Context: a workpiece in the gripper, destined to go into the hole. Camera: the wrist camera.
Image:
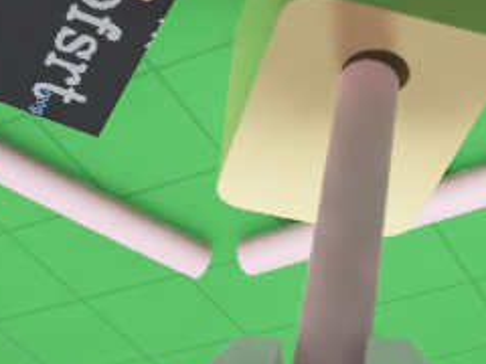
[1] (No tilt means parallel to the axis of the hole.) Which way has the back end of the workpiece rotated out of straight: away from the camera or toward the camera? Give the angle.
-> Toward the camera, 7°

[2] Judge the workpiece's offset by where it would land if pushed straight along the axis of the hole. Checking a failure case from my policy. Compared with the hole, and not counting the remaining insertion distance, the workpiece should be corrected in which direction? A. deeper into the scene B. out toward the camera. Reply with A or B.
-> B

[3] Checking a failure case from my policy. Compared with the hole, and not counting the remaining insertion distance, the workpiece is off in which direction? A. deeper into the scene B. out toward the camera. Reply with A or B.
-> A

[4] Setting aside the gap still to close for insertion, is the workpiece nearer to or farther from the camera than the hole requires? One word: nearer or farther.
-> farther

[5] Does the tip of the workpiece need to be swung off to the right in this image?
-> No.

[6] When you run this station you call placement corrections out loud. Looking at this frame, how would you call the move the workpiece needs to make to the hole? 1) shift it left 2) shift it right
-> 2

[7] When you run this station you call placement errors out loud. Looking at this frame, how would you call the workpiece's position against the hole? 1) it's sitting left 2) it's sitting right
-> 1
